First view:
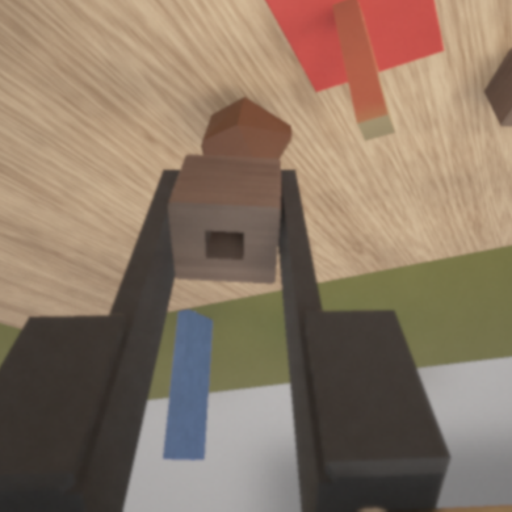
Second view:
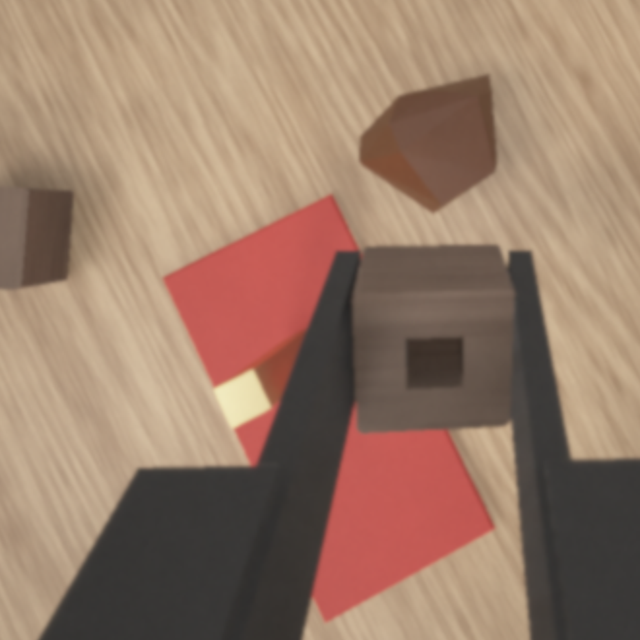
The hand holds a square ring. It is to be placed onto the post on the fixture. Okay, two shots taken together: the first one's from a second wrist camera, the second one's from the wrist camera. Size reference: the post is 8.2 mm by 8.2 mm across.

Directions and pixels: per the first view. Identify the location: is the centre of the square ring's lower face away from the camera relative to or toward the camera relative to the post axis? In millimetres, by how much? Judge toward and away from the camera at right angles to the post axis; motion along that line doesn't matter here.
12.9 mm away
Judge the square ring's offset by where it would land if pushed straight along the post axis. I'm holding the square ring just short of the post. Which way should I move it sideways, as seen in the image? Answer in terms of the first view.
Right.
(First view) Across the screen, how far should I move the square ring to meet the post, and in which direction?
39.1 mm to the right
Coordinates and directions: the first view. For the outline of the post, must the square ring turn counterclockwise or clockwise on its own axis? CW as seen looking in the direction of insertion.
Counterclockwise
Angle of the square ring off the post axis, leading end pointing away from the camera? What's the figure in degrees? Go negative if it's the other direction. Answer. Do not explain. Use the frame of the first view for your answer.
20
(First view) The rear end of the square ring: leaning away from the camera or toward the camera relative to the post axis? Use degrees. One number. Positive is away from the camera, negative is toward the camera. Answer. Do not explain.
-20
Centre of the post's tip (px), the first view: (376,128)
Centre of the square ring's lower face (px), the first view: (233,193)
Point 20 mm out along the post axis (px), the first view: (393,197)
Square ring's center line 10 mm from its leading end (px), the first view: (228,219)
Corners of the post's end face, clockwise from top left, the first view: (356,123), (388,114), (395,132), (365,141)
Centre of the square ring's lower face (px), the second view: (432,306)
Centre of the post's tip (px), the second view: (242,398)
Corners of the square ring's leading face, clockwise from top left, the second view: (362,245), (501,243), (496,362), (365,367)
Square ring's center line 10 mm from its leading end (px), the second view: (433,334)
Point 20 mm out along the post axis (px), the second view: (199,435)
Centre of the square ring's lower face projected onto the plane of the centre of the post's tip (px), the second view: (434,300)
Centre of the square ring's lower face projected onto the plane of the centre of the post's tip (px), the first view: (233,168)
